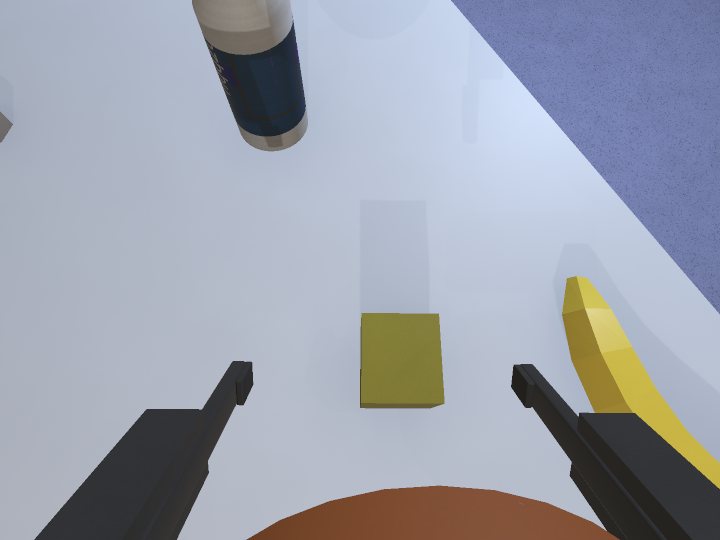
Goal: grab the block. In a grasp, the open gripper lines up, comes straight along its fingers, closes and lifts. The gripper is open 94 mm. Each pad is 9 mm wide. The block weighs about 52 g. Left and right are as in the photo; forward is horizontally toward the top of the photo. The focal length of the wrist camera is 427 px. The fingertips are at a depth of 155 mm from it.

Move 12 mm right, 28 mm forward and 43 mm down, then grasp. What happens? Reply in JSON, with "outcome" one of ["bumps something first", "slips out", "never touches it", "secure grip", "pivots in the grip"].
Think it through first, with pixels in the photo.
Open fingertips: (302, 325) and (497, 327)
Their height above the table: 33 mm
Way in: clear.
The fingers overlap it by 11 mm from their tips.
Width at the pads: 35 mm
Once gripped, the pads press on it head-on.
Weight: about 52 g
Center of mass: (397, 363)
The pads can hold that.
Answer: {"outcome": "secure grip"}

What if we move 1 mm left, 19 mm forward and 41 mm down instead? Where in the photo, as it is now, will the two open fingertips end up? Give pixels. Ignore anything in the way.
(274, 343) and (475, 345)

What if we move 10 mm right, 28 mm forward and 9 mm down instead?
(288, 304) and (519, 307)

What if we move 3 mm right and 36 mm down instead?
(277, 383) and (490, 385)

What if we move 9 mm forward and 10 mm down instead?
(261, 352) and (499, 354)

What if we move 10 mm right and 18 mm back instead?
(276, 424) and (546, 426)

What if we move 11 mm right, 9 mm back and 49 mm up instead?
(250, 383) and (626, 387)

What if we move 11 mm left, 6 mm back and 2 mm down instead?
(223, 390) and (482, 392)

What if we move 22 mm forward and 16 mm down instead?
(266, 324) and (491, 326)
